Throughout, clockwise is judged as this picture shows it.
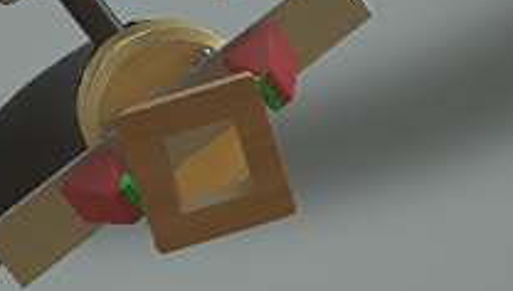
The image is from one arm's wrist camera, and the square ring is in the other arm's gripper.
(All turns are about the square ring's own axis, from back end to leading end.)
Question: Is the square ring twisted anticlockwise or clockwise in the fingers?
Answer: clockwise

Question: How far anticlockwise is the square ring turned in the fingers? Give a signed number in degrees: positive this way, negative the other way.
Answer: -20

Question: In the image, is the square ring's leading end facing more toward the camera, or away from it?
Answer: toward
